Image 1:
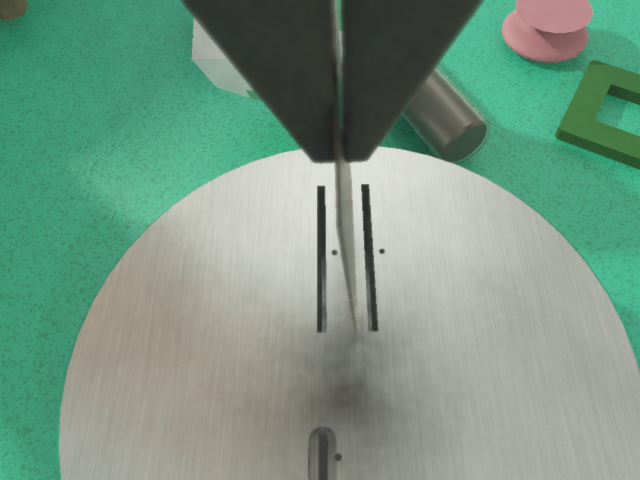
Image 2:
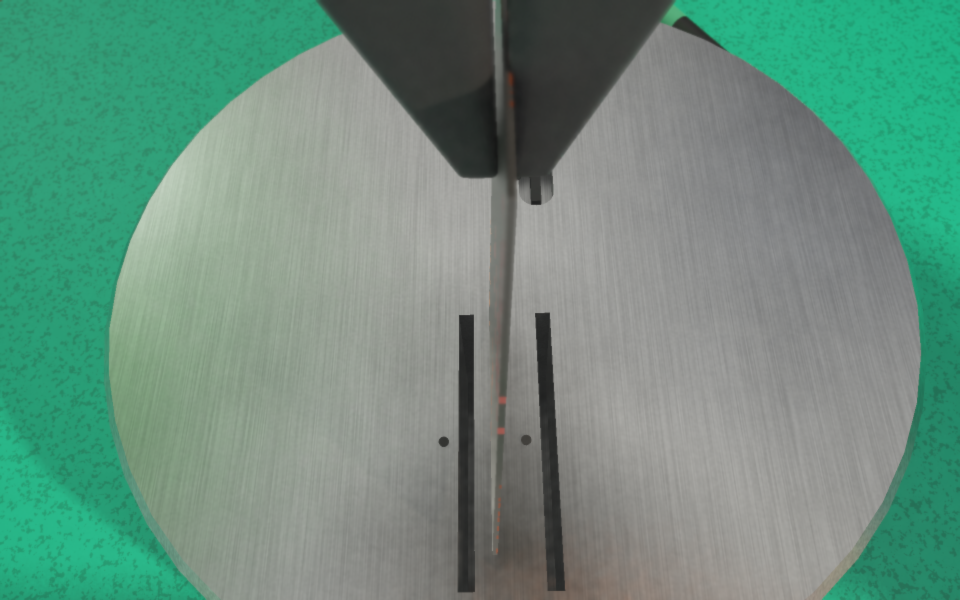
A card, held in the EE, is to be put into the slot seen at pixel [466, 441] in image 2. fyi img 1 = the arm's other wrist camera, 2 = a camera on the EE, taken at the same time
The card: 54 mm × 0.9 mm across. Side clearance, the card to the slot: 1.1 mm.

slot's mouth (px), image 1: (368, 251)
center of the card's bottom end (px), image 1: (353, 254)
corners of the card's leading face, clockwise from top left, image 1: (349, 185), (352, 185), (358, 332), (355, 332)
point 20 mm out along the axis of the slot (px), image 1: (370, 220)
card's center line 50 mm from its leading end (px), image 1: (345, 182)
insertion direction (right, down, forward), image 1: [0.04, 0.50, 0.86]
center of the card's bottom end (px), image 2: (492, 418)
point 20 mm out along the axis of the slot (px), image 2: (459, 400)
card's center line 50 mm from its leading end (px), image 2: (498, 242)
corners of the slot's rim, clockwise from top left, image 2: (459, 315), (473, 314), (474, 592), (457, 592)
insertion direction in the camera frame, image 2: [0.04, 0.50, 0.86]
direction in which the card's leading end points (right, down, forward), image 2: [0.00, 0.62, 0.79]
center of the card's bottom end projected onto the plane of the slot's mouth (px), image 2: (493, 425)
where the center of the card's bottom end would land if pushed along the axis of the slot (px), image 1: (353, 260)

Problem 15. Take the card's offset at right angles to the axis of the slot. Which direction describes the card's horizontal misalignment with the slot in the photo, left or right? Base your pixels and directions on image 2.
Right

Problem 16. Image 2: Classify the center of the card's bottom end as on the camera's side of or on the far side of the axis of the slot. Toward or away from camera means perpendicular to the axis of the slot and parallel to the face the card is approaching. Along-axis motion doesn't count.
far side

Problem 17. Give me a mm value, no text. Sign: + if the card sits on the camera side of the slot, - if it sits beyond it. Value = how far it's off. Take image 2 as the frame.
-3

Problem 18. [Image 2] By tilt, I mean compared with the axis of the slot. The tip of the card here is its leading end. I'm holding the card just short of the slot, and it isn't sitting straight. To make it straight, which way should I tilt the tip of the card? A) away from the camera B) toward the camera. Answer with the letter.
A

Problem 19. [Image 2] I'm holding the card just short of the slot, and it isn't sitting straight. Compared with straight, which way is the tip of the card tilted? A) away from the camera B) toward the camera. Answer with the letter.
B

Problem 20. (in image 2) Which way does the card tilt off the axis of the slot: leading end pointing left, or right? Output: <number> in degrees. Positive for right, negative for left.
-4

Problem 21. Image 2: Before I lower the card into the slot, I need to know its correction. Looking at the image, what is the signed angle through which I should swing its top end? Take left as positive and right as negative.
4°

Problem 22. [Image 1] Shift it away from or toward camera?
Away

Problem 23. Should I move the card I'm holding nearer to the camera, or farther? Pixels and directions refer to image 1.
I should move it farther.
